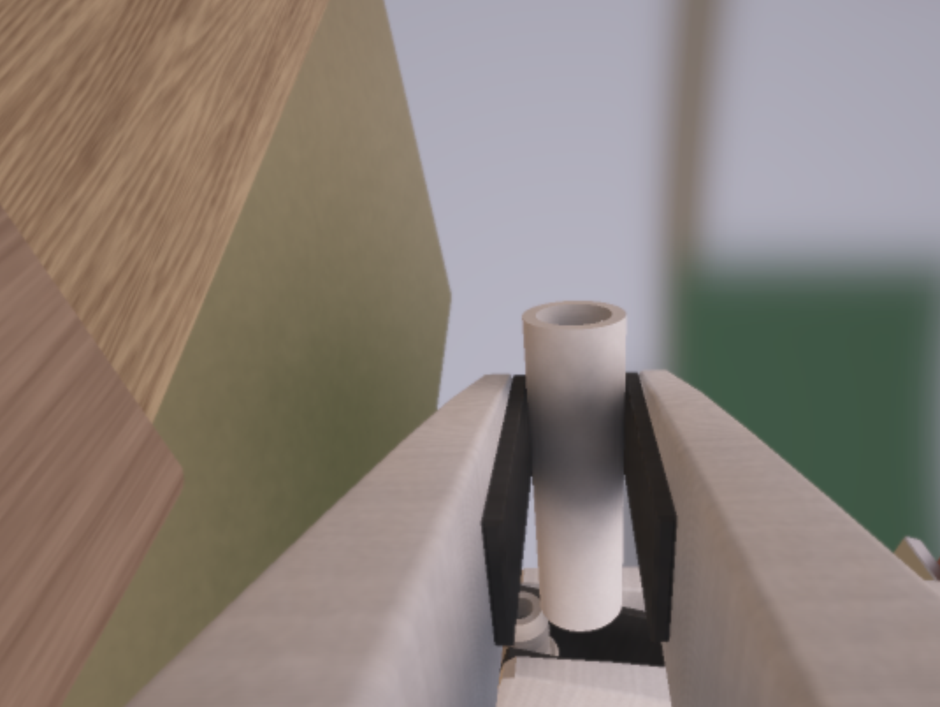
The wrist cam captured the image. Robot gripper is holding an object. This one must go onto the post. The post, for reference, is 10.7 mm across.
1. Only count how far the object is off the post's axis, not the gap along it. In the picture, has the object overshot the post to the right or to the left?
It has overshot to the right.
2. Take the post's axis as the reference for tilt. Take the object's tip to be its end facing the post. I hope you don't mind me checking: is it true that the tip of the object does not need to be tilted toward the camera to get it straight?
Yes
